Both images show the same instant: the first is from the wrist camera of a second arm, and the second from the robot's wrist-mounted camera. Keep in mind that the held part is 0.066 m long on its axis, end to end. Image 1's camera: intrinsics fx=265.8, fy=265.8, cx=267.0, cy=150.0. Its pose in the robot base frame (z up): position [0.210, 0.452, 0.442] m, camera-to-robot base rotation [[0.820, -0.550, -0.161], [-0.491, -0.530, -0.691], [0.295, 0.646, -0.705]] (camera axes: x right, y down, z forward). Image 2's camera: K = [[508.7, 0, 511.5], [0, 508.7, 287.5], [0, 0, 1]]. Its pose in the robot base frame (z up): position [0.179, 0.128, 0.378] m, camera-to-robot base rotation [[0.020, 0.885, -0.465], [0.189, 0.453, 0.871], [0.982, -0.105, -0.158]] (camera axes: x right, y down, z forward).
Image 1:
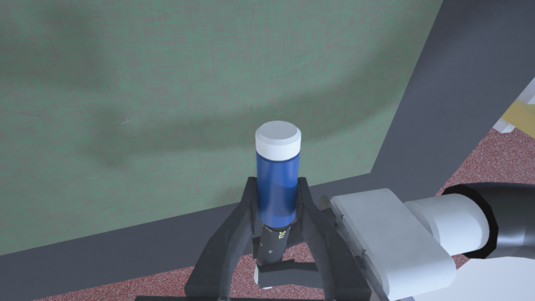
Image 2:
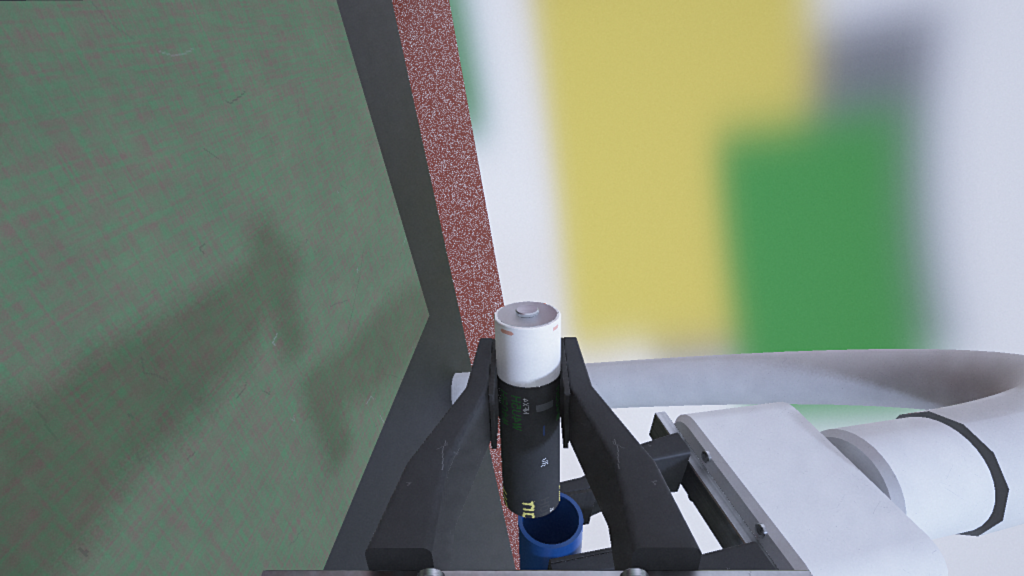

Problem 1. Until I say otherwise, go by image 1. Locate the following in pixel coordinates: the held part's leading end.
x=277, y=220
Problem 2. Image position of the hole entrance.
x=276, y=213
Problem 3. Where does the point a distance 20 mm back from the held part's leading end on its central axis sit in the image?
x=273, y=240
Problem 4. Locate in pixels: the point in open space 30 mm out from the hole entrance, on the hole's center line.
x=275, y=244
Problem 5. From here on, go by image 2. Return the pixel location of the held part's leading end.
x=531, y=496
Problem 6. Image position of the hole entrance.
x=550, y=517
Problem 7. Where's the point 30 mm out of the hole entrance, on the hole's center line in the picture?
x=551, y=455
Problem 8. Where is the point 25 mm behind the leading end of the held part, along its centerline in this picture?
x=530, y=432
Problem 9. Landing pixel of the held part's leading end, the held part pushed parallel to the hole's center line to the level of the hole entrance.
x=532, y=524
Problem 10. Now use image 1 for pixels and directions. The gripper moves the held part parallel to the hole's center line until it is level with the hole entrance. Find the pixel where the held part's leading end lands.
x=277, y=204
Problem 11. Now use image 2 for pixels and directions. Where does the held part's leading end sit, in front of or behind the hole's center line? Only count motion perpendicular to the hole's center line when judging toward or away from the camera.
In front
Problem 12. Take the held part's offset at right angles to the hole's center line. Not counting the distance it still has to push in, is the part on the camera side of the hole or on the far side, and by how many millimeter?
On the camera side, 2.8 mm.
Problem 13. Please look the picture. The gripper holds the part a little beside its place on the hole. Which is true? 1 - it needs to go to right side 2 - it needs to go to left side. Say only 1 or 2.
1
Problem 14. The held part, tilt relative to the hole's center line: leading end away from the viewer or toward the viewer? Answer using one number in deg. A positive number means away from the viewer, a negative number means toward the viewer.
-8
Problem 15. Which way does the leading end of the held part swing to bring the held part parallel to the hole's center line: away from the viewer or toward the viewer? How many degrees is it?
8° away
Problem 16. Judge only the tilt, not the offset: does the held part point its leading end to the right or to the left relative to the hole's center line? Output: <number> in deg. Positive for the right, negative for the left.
1
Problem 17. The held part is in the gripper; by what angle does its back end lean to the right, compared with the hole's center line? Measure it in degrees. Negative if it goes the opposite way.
-1
